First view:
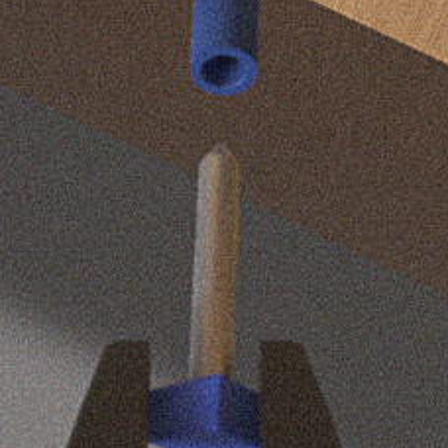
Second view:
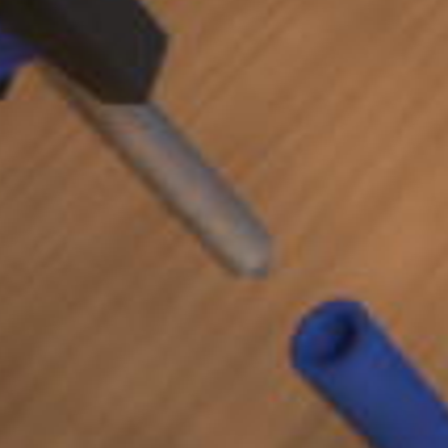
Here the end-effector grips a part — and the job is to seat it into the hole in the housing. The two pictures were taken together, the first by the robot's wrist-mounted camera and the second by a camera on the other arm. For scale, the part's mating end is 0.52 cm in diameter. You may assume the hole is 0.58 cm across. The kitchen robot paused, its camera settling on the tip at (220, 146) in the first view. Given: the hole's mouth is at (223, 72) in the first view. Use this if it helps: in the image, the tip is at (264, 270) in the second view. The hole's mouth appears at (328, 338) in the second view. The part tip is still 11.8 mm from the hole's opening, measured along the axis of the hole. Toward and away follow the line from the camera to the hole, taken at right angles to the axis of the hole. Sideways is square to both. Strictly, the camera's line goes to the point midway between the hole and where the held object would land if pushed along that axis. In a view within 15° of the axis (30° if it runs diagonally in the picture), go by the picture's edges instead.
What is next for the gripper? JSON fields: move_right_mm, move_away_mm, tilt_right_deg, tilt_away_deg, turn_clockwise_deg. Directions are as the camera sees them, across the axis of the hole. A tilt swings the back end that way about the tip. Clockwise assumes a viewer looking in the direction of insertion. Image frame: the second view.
{"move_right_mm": 0.1, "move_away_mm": 0.1, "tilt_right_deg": 0, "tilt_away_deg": 0, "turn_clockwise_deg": 0}
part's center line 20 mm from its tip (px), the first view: (215, 286)
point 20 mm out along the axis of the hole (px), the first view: (218, 202)
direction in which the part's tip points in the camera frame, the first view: [0.04, -0.95, 0.31]
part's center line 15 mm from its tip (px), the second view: (172, 169)
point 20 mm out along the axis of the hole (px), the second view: (217, 216)
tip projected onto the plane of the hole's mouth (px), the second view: (327, 339)
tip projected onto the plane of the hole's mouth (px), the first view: (223, 71)
